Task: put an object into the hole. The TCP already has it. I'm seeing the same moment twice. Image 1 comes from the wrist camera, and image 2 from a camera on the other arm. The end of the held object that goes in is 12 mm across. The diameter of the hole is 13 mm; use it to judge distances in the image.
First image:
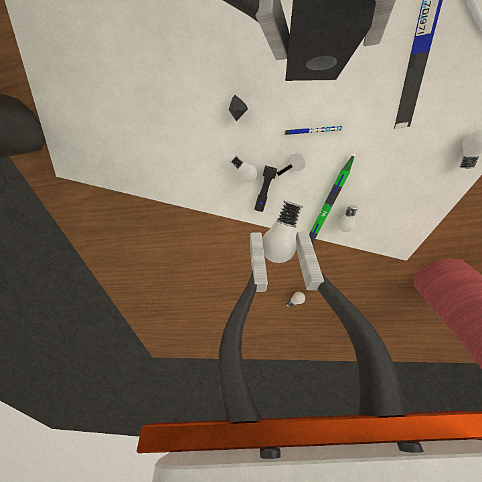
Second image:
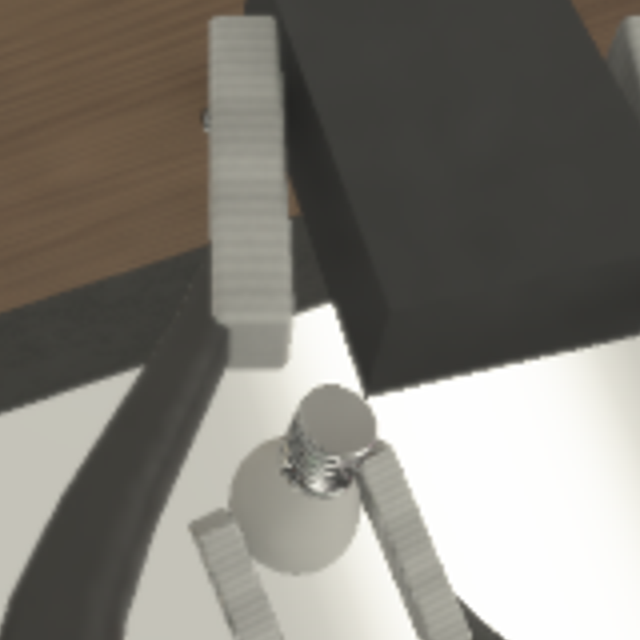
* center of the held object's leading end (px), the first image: (293, 203)
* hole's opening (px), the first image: (321, 63)
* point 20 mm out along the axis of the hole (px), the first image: (313, 115)
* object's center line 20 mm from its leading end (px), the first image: (281, 237)
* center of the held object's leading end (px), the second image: (339, 418)
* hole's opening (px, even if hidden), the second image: (435, 155)
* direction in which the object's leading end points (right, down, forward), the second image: [0.20, -0.72, -0.67]
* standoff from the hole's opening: 62 mm
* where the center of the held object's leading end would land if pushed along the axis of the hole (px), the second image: (400, 180)
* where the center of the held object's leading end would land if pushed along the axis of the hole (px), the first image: (311, 61)
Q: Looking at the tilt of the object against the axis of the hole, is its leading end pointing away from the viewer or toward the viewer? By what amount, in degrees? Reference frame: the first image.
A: 8° away
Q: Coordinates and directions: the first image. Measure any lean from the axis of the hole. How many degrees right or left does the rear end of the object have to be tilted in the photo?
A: 12° right.
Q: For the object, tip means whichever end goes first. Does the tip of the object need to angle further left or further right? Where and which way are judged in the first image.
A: Further left
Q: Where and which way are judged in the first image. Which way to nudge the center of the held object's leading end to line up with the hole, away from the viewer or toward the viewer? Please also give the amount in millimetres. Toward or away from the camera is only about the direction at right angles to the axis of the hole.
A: 2 mm away
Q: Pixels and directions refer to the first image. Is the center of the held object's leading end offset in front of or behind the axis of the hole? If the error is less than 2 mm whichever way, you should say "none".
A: in front
